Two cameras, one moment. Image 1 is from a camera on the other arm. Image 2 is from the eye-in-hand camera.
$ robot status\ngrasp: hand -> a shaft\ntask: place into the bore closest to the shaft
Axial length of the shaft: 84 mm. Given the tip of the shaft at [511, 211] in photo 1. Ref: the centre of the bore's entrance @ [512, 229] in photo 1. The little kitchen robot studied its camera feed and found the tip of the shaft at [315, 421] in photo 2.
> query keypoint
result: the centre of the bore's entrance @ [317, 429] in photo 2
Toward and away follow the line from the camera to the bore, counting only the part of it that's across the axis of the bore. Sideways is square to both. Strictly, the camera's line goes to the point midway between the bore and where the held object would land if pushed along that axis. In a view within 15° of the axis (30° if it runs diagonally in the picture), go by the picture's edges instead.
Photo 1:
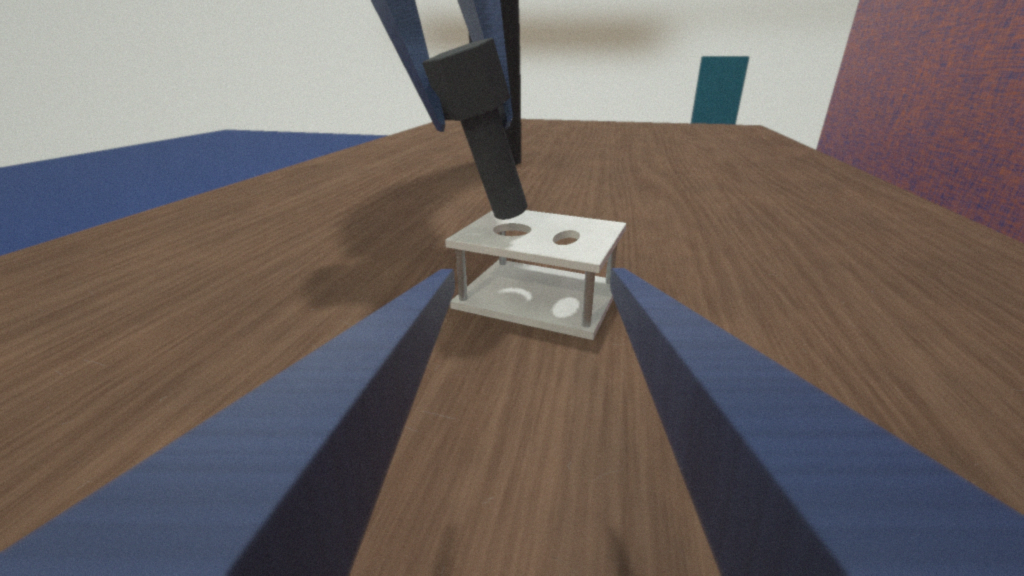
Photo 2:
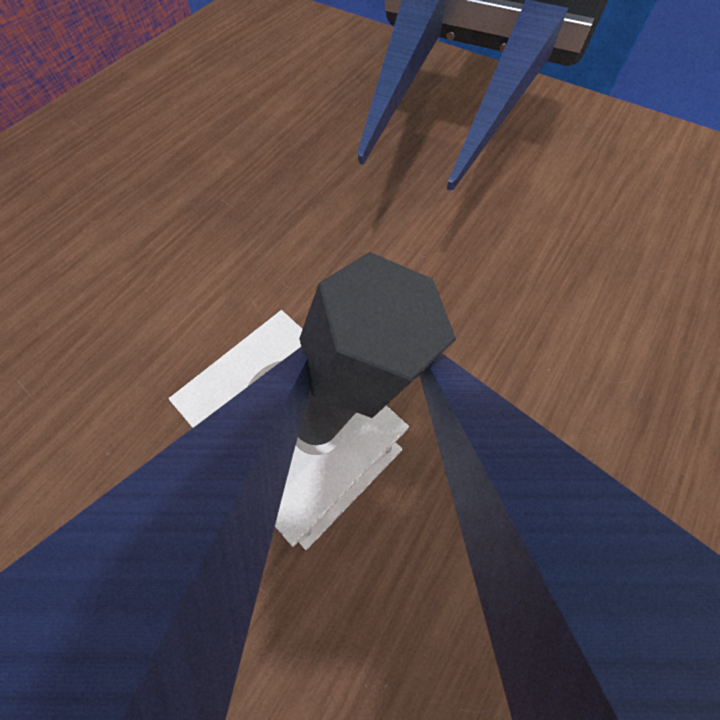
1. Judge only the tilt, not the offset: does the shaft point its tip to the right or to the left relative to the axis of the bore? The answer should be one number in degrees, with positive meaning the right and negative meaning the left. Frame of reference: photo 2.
-17
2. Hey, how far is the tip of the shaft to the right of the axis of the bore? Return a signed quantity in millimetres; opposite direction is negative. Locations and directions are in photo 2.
+0.3
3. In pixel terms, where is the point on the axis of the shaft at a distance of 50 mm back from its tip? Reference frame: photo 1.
[481, 123]
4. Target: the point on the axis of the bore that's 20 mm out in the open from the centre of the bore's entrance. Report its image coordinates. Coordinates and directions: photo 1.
[511, 194]
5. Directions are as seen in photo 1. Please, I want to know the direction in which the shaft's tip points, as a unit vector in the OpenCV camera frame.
[0.28, 0.80, 0.53]
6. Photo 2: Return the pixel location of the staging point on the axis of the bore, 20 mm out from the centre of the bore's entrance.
[311, 413]
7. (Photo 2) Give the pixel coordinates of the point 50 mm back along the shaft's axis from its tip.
[349, 371]
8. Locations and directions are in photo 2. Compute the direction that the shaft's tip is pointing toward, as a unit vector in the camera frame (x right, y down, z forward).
[-0.29, 0.44, 0.85]
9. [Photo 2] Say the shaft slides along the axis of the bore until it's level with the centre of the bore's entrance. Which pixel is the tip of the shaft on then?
[318, 429]
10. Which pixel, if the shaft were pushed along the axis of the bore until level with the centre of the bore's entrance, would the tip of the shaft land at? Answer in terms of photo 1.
[511, 229]
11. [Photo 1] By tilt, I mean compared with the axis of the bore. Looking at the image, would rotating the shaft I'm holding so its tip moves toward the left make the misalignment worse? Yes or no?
No
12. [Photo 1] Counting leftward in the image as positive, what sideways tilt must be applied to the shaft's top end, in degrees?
-17°
